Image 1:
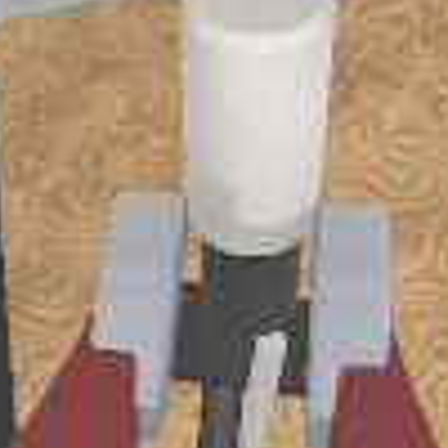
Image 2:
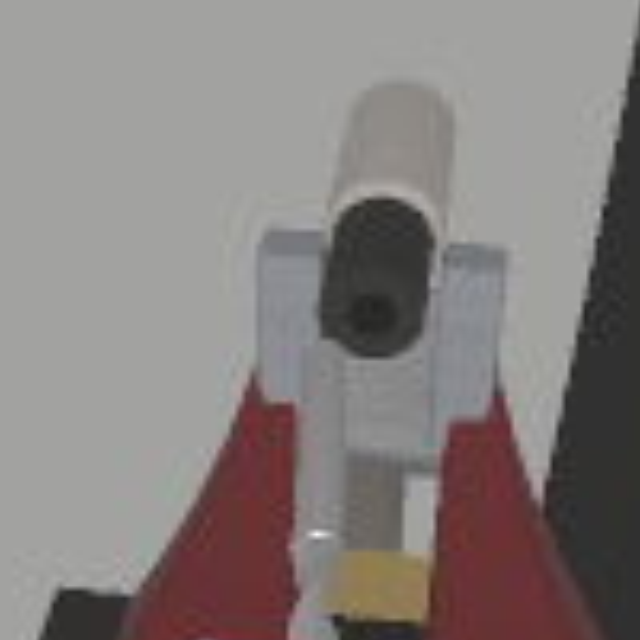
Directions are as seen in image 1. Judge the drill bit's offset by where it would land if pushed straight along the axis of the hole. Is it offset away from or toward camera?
Away
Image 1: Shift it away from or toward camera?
Toward
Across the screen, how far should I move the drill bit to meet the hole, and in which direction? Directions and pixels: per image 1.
3.6 mm to the left
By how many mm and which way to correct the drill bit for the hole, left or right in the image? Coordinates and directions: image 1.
3.6 mm left
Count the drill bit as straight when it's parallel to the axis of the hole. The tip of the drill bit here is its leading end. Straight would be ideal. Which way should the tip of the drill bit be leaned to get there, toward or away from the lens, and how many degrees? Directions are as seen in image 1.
Toward the lens, 3°
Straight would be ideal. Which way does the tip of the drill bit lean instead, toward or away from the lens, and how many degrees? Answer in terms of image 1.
Away from the lens, 3°
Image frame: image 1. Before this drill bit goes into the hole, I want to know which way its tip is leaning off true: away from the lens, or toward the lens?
Away from the lens
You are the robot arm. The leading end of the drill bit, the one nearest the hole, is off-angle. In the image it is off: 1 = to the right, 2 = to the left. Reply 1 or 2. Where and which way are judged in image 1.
1
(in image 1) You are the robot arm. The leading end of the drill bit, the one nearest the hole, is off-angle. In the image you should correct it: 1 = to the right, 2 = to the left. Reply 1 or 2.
2
